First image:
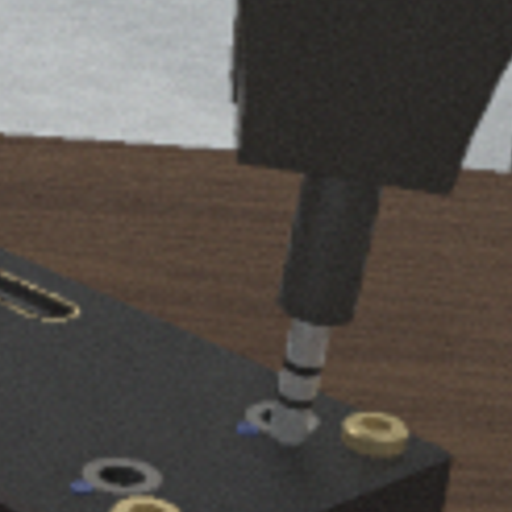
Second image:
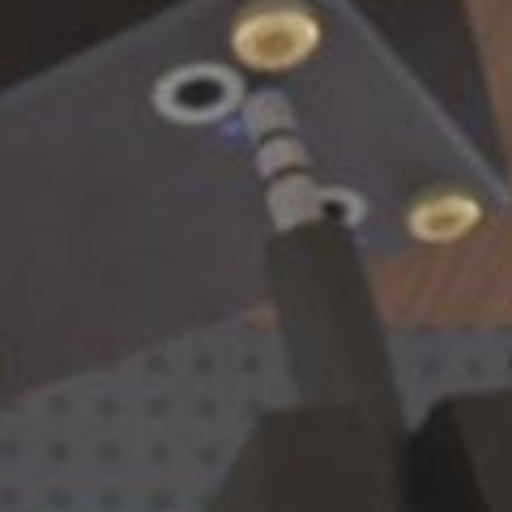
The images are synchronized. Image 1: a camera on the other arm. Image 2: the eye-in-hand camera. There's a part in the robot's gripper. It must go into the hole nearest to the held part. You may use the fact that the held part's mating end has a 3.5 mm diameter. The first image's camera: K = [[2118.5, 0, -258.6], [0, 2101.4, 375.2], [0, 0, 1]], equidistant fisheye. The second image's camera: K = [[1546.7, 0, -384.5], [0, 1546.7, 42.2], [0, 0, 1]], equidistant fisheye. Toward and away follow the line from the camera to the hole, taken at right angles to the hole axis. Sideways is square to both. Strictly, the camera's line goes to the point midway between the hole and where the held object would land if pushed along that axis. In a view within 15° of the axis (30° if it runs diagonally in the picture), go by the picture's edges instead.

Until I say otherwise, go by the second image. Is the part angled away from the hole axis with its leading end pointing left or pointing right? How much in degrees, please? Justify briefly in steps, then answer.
Leading end at [262, 100]
20 mm back along its center line: [328, 318]
If it were straight, that would be at [292, 329]
The difference has a component of 36.6 px right
At about 14.1 px/mm, that's 36.6 / 14.1 = 2.6 mm
Its back end leans asin(2.6 / 20) = 7° that way, so its leading end points left
Answer: Left, 7°

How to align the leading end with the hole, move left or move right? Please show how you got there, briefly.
Leading end at [262, 100], hole at [199, 93]
Gap along the axis ≈ 0.3 mm
Pushed straight in, it lands at [262, 96]
Its miss has a component of 61.7 px right
Scale that way ≈ 12.79 px/mm
Offset = 61.7 / 12.79 = 4.8 mm
Answer: Left

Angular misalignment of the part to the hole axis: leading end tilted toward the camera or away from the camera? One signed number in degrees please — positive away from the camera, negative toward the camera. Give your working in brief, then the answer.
If it were straight, the part would be seen about 53° from end-on
It's seen about 52° from end-on
Its back end leans 53 - 52 = 1° toward the camera, so its leading end points away from the camera
Answer: 1
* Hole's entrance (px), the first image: [281, 418]
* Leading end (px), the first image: [286, 438]
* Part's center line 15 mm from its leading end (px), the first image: [318, 297]
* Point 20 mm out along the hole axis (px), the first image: [306, 220]
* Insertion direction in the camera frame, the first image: [-0.02, 0.91, 0.41]
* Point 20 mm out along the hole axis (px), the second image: [223, 323]
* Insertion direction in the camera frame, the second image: [0.13, -0.77, 0.62]
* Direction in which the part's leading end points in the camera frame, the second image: [0.02, -0.73, 0.69]
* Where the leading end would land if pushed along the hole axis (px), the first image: [285, 441]

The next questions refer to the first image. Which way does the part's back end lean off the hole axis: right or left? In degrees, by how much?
Right, 5°

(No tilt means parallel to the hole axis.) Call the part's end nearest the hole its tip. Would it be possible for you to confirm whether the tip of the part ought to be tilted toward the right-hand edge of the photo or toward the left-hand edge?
It ought to be tilted toward the right-hand edge.

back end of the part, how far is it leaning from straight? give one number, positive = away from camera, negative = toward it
-6°

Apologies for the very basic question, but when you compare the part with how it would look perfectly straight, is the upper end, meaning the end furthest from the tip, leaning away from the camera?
No
